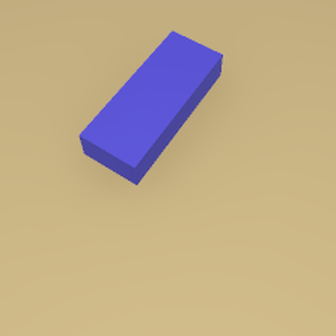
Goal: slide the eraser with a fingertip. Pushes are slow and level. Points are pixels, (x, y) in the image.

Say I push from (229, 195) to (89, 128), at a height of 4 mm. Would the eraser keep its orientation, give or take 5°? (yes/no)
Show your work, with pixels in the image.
In the image, it goes mostly left.
The center of mass is at (155, 102).
The push's line passes below the center of mass.
Pushing left, below the center of mass, turns it clockwise.
Answer: no
